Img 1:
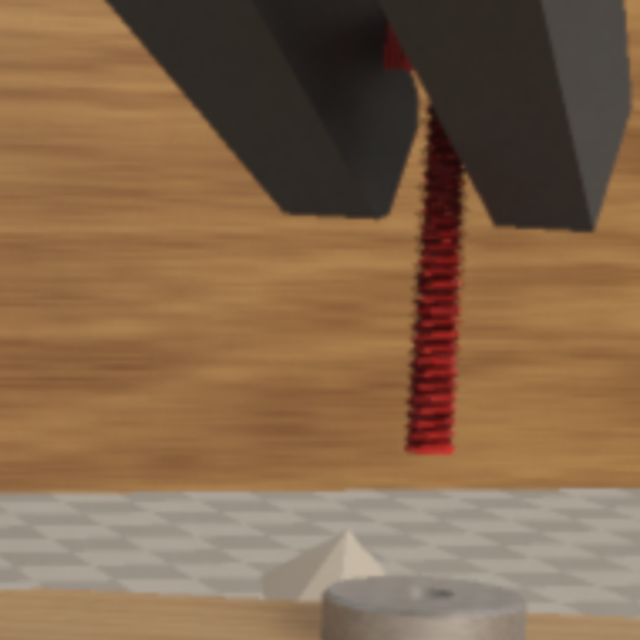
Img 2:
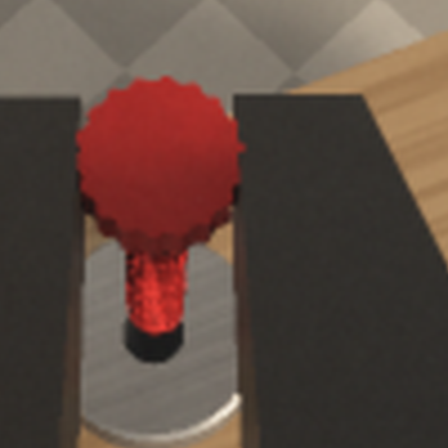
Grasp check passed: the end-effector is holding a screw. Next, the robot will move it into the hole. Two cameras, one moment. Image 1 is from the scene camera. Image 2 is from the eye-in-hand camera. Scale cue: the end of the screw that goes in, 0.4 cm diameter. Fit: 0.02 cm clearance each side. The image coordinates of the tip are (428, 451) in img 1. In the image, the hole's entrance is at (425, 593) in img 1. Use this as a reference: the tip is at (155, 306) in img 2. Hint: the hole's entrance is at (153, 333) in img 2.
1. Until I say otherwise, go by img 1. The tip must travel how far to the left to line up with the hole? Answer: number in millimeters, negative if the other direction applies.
-0.3

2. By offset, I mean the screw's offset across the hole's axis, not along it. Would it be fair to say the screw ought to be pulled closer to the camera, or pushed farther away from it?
pushed
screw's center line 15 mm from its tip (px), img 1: (440, 246)
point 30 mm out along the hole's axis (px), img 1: (448, 187)
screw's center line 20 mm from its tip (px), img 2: (157, 216)
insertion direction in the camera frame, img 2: [0.02, 0.37, 0.93]
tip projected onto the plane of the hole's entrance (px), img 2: (153, 346)
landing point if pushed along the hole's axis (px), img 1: (421, 595)
